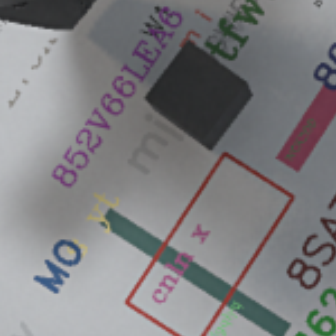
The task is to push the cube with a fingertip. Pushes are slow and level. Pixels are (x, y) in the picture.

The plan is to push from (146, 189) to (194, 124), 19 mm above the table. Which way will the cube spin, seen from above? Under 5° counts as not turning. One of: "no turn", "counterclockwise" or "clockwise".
counterclockwise

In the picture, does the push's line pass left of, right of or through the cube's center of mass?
Right of it

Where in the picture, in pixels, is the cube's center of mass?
(199, 96)

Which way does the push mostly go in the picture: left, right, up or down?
up
